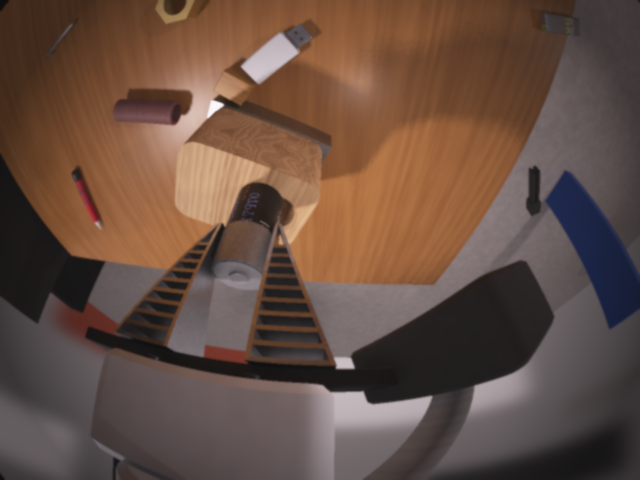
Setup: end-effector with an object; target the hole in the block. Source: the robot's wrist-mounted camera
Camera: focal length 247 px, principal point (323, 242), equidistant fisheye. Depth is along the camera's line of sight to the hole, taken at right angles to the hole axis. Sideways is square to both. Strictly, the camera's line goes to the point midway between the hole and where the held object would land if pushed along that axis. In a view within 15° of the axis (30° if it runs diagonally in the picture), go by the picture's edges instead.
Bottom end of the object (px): (260, 200)
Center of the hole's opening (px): (270, 214)
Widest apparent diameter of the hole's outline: 47 px
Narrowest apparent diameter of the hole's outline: 33 px
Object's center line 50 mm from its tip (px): (238, 276)
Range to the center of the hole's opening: 14.8 cm
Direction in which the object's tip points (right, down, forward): [0.04, -0.78, 0.63]
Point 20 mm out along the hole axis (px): (264, 240)
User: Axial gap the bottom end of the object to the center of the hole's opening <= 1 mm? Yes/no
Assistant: Yes
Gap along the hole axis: 0.3 mm
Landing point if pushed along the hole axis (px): (260, 199)
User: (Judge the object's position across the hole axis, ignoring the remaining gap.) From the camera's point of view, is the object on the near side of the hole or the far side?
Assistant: The near side.
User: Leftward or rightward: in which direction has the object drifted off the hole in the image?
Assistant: Leftward
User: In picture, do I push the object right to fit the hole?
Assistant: Yes
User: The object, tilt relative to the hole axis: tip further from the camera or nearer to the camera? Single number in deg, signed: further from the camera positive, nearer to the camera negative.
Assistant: -0.6
